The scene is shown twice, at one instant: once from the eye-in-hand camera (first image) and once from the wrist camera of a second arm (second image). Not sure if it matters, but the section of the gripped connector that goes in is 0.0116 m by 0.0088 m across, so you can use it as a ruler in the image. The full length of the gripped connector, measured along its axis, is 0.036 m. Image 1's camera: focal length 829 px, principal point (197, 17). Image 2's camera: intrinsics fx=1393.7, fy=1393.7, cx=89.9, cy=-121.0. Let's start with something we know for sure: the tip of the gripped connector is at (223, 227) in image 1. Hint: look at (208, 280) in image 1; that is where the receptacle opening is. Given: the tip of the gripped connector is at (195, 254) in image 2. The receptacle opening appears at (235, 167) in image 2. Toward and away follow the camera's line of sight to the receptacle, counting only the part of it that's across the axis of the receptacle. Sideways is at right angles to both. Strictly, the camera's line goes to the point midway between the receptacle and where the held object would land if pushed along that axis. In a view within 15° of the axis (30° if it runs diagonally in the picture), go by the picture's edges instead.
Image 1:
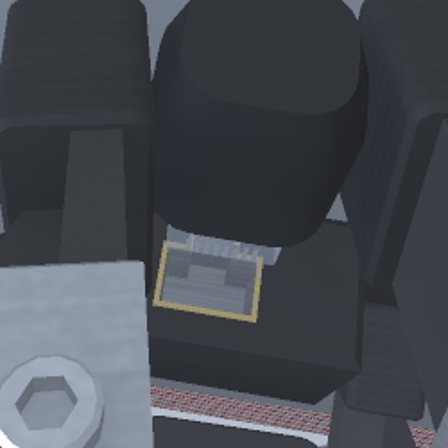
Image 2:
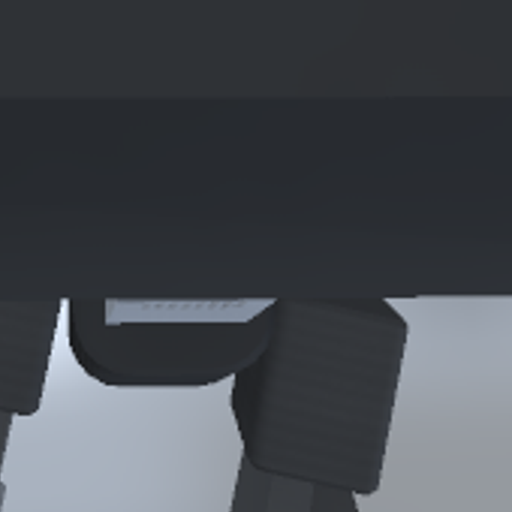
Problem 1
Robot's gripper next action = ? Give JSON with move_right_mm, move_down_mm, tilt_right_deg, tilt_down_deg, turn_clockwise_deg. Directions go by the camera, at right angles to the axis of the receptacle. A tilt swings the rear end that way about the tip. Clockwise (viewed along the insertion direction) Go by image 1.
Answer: {"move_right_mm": 0.0, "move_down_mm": 0.0, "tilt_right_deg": -1, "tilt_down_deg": 4, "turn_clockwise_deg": 0}
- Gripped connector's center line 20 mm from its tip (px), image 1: (245, 142)
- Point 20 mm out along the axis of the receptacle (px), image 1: (220, 235)
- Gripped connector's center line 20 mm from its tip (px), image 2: (168, 289)
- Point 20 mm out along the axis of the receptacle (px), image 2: (199, 246)
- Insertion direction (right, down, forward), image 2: [0.04, -0.47, -0.88]
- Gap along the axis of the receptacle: 22.9 mm
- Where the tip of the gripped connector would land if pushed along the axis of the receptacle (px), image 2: (235, 166)
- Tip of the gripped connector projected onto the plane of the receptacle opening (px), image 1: (209, 280)
